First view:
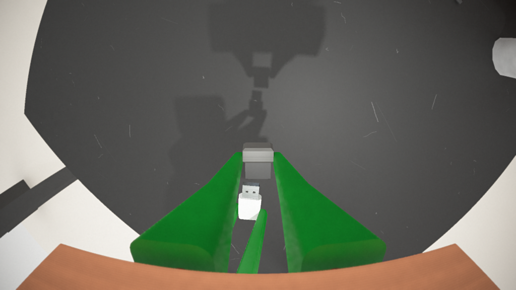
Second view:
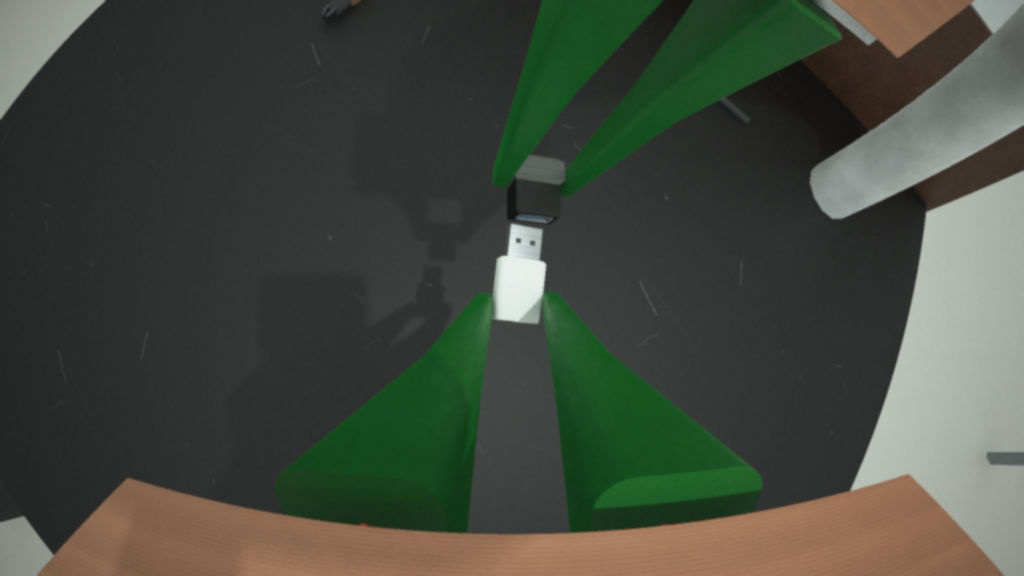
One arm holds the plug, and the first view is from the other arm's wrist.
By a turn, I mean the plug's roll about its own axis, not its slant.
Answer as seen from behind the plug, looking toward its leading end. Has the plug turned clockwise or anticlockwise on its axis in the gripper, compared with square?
clockwise
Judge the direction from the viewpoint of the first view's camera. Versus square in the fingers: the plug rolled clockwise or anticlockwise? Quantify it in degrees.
anticlockwise, 18°
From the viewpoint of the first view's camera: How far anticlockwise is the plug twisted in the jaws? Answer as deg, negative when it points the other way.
18
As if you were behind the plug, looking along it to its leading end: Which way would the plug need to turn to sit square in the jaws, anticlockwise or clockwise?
anticlockwise
